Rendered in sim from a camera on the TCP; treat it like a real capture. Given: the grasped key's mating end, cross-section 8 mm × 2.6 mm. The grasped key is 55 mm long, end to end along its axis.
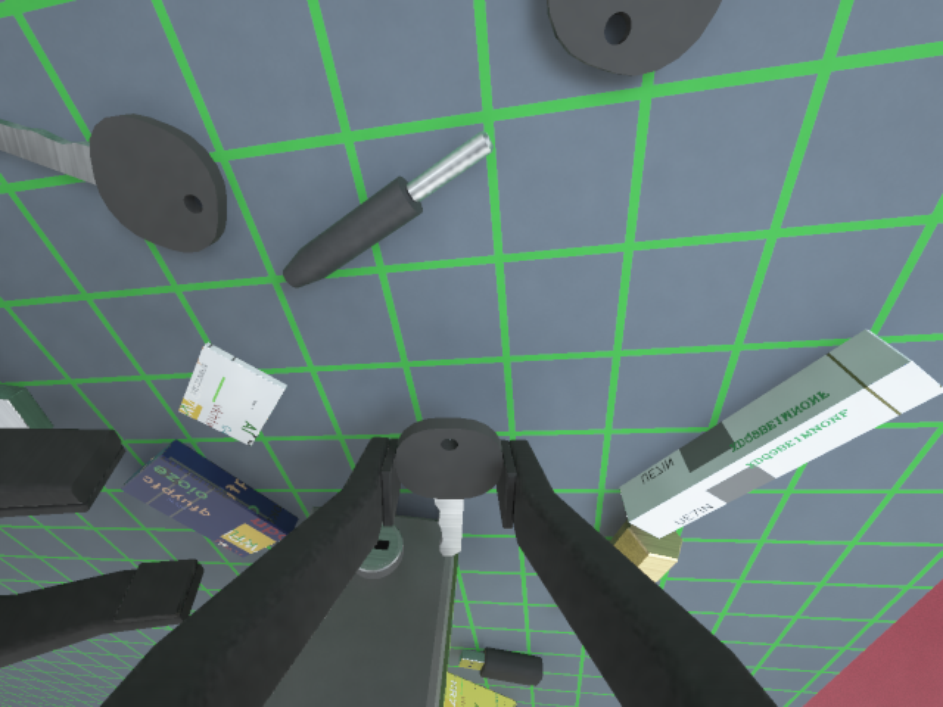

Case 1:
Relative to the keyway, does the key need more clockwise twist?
Yes.
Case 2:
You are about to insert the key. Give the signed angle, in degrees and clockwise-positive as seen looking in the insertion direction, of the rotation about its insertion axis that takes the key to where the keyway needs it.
+6°
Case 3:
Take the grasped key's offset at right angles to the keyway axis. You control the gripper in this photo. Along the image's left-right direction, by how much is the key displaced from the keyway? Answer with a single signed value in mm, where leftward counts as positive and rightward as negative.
-21.8 mm
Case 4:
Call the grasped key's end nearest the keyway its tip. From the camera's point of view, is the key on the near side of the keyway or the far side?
The near side.
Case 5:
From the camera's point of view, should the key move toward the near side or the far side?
Toward the far side.
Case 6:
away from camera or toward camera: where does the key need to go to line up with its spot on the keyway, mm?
away from camera, 6.8 mm
